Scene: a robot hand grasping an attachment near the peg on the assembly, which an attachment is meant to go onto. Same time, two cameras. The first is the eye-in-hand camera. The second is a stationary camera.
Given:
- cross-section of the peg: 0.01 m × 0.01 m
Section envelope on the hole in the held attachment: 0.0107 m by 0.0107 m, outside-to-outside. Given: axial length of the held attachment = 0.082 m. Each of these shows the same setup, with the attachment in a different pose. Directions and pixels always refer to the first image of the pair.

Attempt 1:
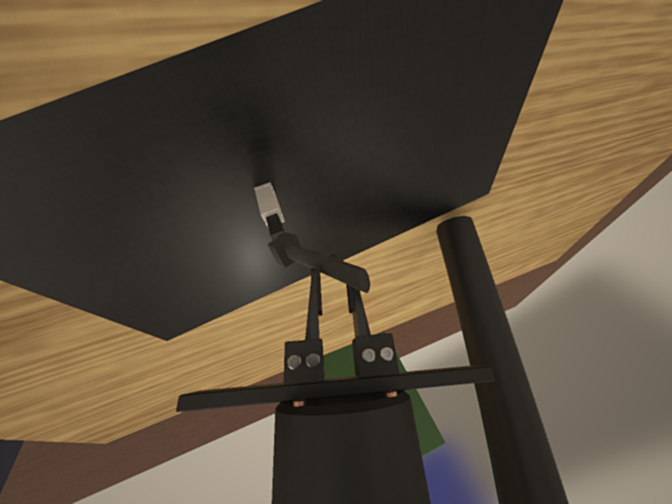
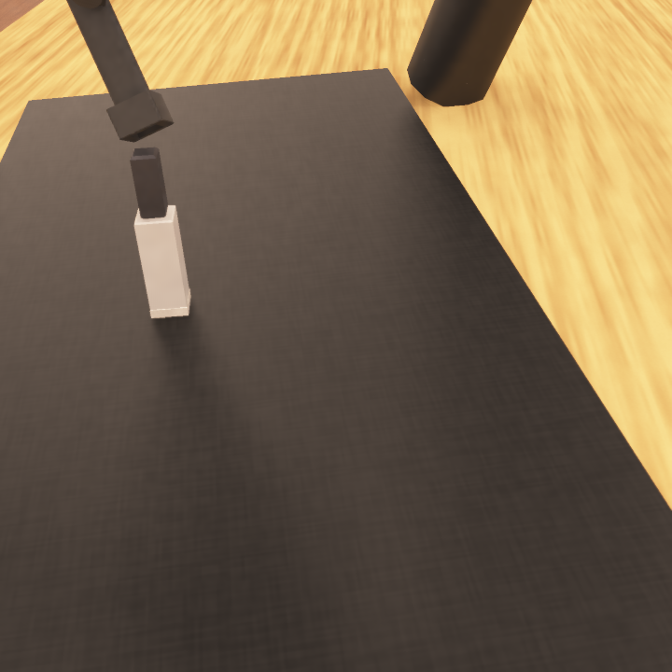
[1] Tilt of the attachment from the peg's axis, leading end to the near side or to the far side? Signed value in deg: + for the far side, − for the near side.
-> 25
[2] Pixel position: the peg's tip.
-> (279, 238)
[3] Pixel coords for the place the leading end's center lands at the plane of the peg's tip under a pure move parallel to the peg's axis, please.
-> (280, 241)

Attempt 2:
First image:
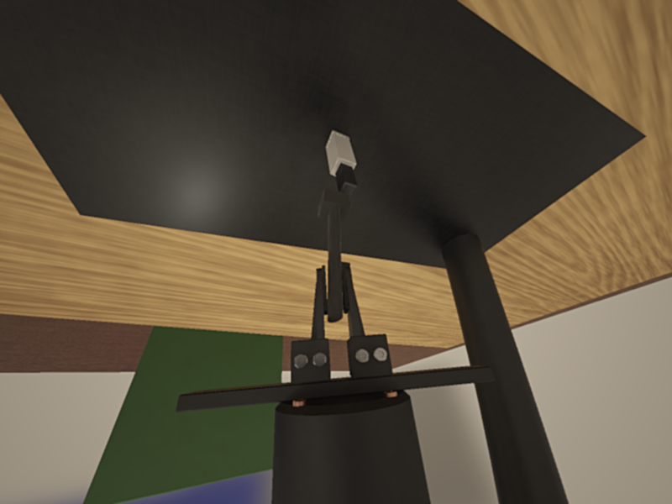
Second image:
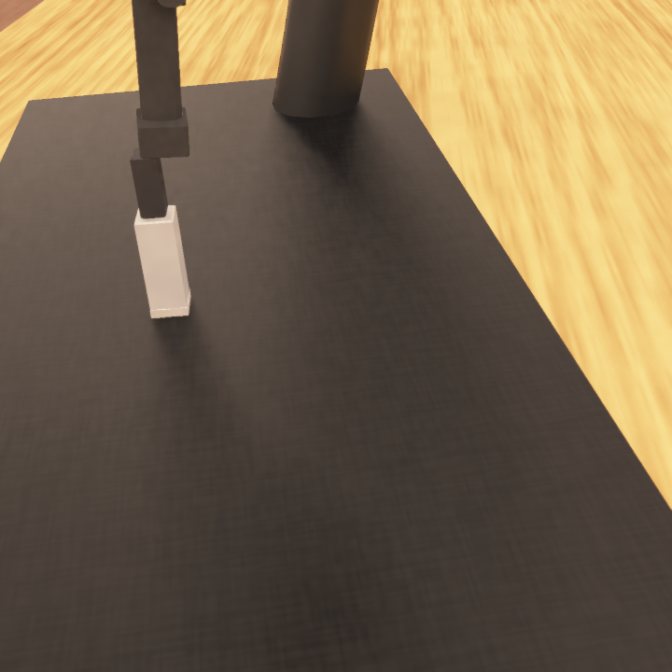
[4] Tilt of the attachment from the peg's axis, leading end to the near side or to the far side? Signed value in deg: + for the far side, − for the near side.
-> -3
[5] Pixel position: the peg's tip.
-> (348, 190)
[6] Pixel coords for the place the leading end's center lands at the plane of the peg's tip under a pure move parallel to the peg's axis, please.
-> (333, 197)

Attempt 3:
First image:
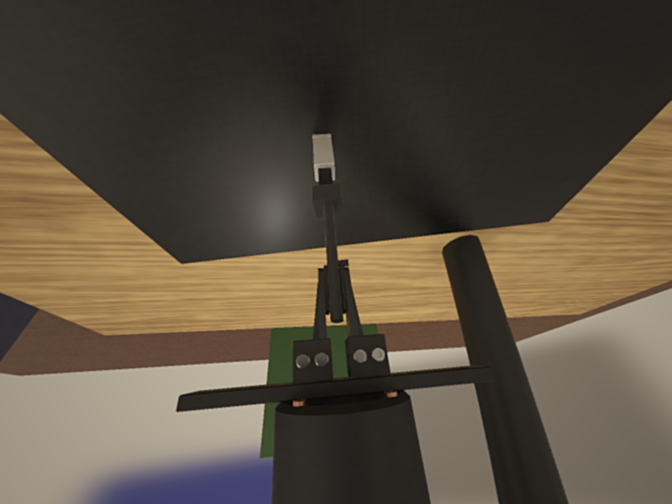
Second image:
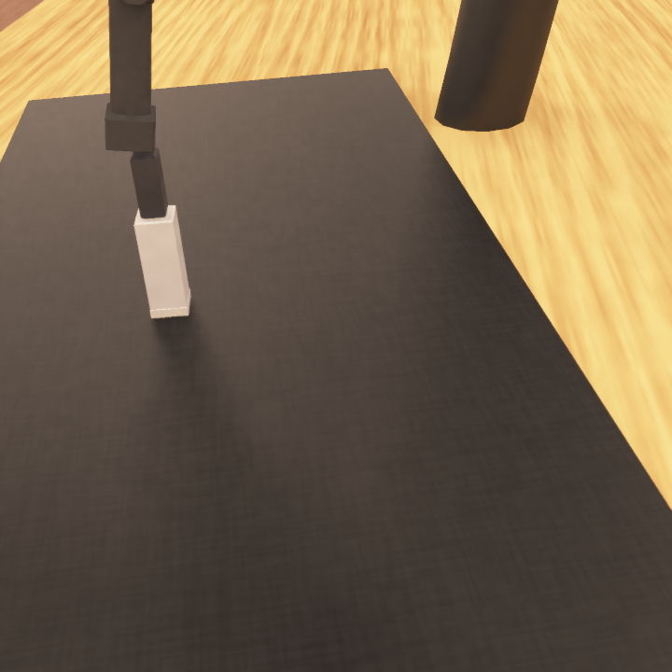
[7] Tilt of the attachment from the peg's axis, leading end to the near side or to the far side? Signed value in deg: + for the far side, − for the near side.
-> -10
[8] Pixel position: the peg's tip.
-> (326, 195)
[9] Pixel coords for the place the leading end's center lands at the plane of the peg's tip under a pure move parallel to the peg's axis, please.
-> (327, 190)

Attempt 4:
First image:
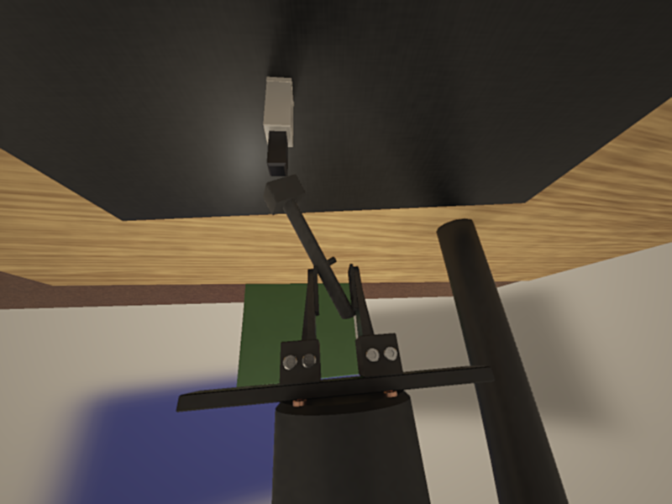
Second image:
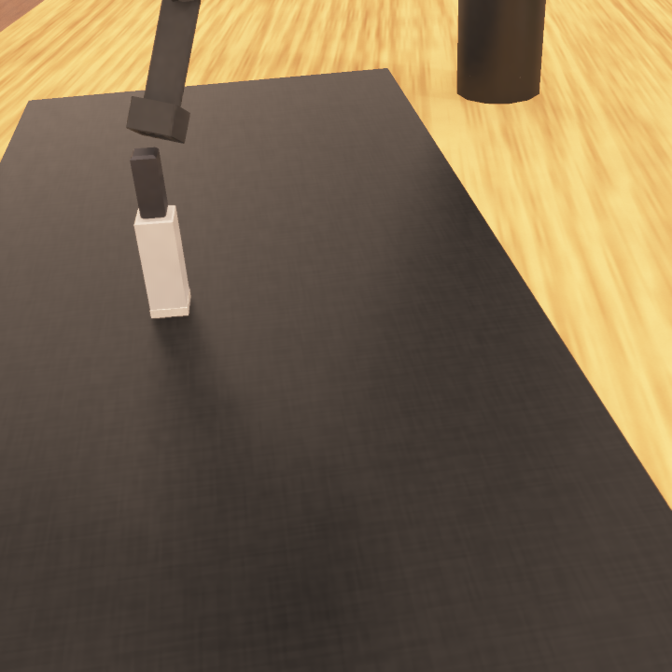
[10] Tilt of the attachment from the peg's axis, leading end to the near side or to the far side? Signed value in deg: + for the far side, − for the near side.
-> -14
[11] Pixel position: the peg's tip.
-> (277, 171)
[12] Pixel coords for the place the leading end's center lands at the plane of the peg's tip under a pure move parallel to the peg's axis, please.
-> (279, 178)
